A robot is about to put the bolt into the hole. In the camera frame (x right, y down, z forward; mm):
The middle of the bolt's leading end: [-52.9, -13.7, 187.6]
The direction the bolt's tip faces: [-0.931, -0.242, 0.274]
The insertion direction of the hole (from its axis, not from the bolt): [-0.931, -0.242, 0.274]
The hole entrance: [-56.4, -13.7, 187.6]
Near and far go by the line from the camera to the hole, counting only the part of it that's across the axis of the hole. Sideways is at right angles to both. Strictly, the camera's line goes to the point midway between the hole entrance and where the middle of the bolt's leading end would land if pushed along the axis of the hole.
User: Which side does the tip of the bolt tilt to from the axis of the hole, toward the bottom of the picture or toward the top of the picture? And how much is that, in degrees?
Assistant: 0.0°

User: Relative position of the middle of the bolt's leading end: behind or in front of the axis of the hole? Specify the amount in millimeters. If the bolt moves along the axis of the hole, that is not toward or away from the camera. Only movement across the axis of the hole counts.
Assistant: 0.9 mm behind

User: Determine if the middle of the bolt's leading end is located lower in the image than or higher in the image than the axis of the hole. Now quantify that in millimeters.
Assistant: 0.9 mm higher
